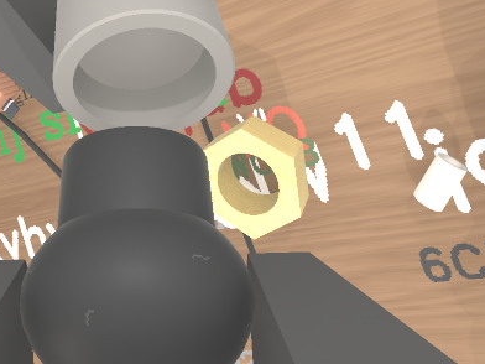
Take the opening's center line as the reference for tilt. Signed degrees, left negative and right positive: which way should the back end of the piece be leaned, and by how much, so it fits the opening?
+5°
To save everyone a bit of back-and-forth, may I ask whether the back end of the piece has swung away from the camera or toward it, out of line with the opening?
Away
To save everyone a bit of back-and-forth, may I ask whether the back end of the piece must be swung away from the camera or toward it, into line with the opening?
Toward
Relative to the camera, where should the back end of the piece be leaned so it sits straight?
Toward the camera
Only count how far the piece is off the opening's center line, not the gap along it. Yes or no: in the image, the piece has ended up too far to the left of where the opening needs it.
Yes
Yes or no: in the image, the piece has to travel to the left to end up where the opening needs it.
No
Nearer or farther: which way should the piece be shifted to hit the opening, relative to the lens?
Nearer
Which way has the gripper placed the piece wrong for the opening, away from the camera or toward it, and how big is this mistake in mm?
Away from the camera, 8 mm.
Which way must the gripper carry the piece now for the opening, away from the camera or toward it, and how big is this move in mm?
Toward the camera, 8 mm.
